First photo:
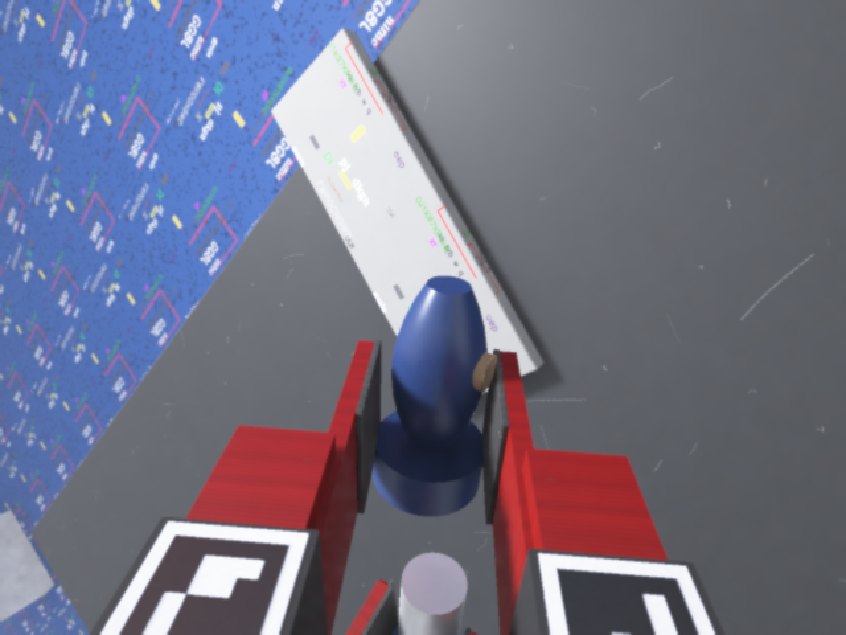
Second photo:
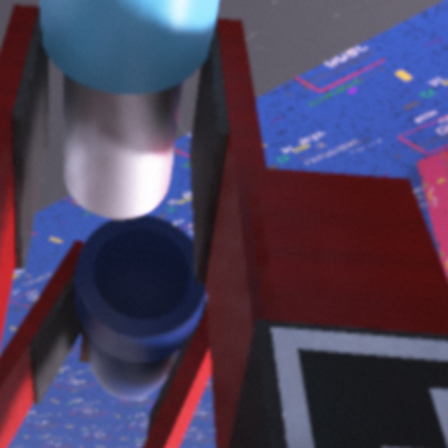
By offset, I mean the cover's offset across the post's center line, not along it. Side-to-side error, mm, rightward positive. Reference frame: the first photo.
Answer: -4.3 mm
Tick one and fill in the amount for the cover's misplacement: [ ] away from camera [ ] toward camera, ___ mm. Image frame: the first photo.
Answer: Away from camera, 3.6 mm
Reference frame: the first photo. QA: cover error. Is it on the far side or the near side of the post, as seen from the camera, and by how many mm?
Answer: Far side, 3.6 mm
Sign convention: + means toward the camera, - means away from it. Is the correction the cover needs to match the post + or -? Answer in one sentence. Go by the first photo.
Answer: The correction is +.
